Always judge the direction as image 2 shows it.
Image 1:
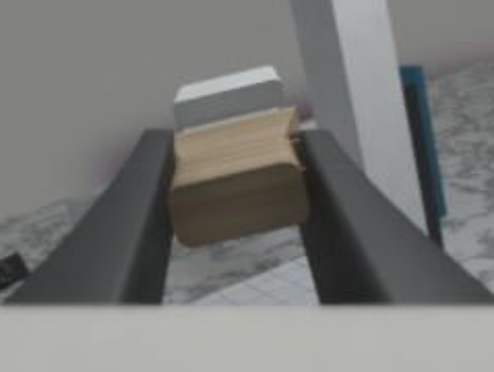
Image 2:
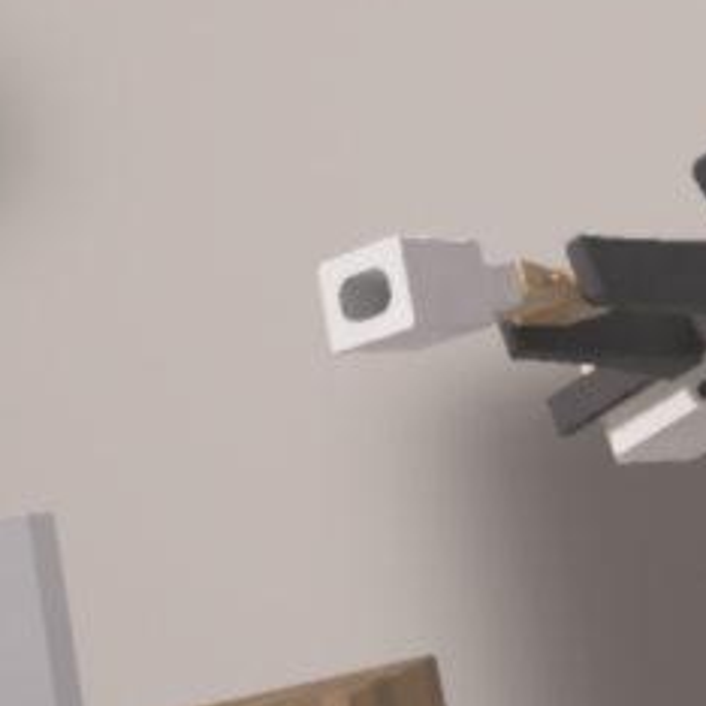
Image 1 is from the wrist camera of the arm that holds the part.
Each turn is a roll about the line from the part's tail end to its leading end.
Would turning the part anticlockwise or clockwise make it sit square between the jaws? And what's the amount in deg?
14° anticlockwise
